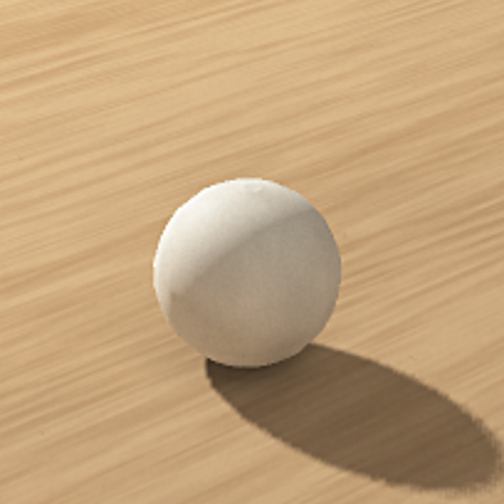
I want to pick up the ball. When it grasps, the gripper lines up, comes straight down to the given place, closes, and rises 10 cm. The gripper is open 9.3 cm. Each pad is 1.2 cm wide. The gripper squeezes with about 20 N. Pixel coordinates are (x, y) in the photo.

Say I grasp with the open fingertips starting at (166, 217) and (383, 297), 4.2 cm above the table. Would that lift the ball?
Yes.
